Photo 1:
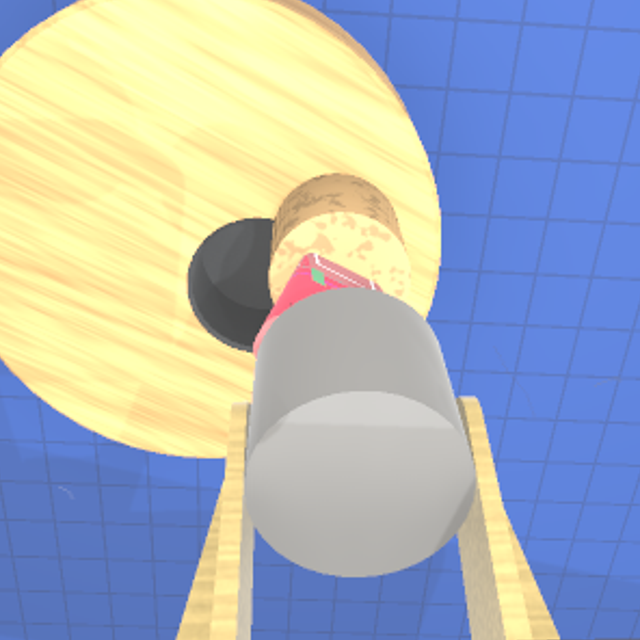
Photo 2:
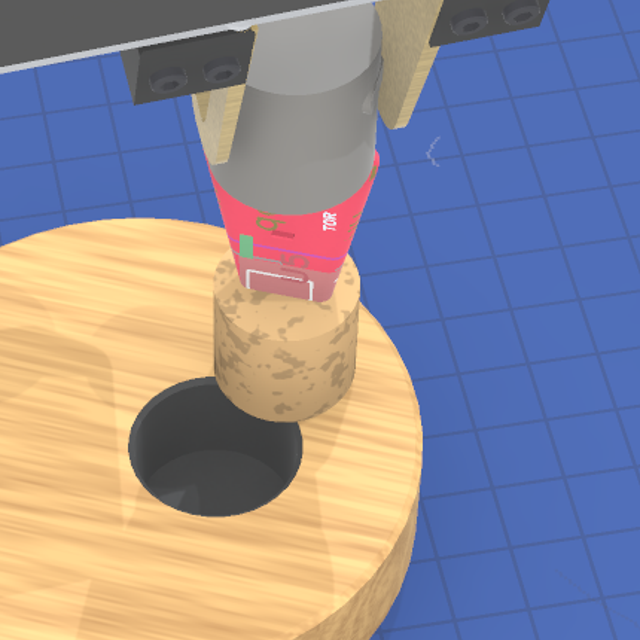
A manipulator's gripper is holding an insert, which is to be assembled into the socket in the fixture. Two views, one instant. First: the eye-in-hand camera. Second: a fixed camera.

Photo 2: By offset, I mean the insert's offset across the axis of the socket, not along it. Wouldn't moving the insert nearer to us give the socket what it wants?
Yes

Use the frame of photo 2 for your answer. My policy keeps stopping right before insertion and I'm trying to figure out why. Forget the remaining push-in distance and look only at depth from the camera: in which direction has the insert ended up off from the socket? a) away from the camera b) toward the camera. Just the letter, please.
a

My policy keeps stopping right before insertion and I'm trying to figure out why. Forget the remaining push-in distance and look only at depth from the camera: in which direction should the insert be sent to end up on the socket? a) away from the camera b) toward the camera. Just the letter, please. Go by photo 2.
b

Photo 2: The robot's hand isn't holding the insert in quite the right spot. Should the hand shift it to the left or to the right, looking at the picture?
It should shift it to the left.

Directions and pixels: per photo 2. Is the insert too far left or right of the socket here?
right

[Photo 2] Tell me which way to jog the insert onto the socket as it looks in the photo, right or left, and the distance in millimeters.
Left, 12 millimeters
